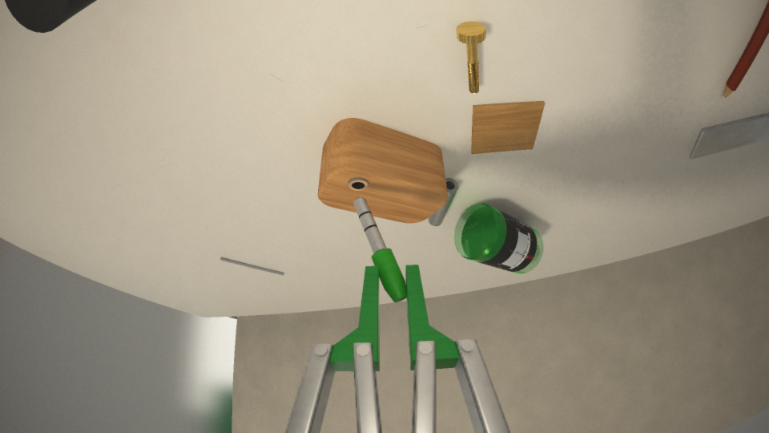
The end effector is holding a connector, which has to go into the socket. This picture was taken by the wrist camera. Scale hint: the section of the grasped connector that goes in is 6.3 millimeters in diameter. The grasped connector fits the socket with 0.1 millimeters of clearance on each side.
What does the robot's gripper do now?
Tilt the connector's rear end 20° to the left and 3° further from the camera, pivoting on its leading end. Shift the connector 1 mm further from the camera. Then guide it straight in.
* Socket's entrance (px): (358, 185)
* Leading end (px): (358, 199)
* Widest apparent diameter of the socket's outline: 13 px
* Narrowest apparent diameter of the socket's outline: 7 px
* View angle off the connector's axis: 59°
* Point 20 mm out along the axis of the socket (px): (357, 221)
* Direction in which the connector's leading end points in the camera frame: [-0.38, -0.82, 0.43]
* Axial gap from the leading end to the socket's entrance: 9 mm
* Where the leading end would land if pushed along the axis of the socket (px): (359, 185)
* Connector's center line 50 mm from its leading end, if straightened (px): (357, 302)
